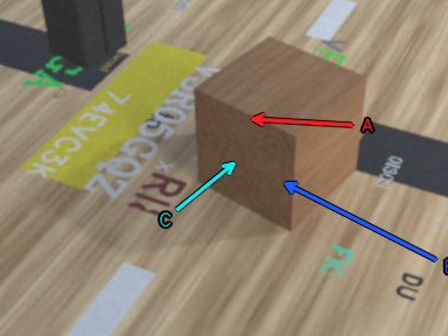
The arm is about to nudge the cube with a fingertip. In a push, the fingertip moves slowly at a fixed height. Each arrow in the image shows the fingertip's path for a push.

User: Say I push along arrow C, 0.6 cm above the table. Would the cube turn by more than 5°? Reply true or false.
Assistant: true
